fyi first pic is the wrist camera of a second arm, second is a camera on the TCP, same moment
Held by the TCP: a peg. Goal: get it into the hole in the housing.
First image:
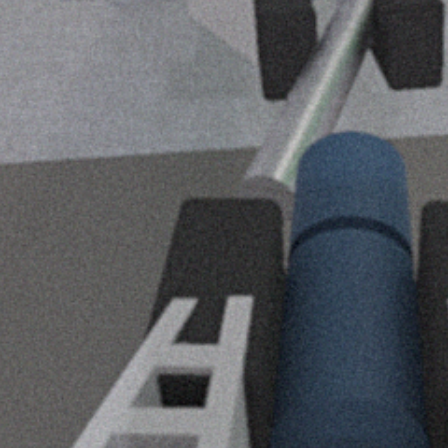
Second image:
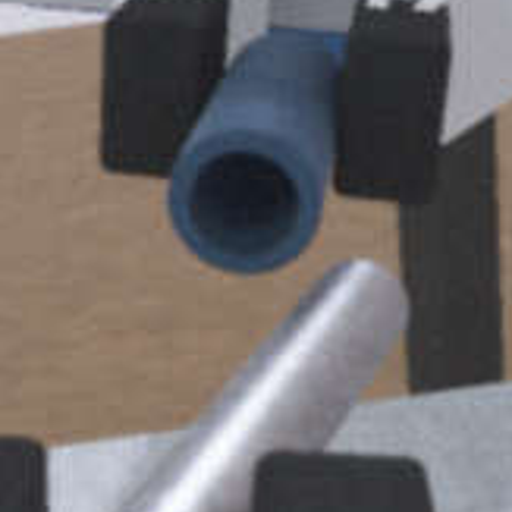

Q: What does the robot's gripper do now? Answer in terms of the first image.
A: Swing the peg's back end 13.3° left, pivoting on its tip. Move the peg 9.7 mm right and 7.4 mm toward the camera. Then guide it straight in.
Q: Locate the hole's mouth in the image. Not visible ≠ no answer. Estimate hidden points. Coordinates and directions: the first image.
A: [351, 173]
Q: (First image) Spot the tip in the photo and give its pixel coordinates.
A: [267, 200]
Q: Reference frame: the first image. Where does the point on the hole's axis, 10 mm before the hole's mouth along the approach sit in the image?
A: [351, 122]
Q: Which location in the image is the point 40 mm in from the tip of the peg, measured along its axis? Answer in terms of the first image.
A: [345, 41]
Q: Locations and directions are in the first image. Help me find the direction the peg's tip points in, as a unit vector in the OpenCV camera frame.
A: [-0.26, 0.52, -0.81]
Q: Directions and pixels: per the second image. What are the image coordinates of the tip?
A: [360, 305]
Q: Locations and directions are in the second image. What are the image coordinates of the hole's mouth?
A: [243, 204]
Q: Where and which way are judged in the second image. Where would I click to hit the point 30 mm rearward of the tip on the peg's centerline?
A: [226, 482]
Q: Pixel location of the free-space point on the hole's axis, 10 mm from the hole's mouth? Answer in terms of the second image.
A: [226, 250]
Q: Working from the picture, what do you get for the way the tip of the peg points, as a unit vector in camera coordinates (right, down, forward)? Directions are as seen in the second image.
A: [0.41, -0.33, 0.85]
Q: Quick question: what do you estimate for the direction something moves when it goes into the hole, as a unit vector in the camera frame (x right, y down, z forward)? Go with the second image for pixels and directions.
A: [0.19, -0.37, 0.91]
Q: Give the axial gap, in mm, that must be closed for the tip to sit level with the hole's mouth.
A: 2.6 mm
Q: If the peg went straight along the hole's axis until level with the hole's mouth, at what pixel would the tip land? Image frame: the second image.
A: [361, 292]
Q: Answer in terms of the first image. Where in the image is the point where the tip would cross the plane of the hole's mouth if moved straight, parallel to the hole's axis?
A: [266, 214]
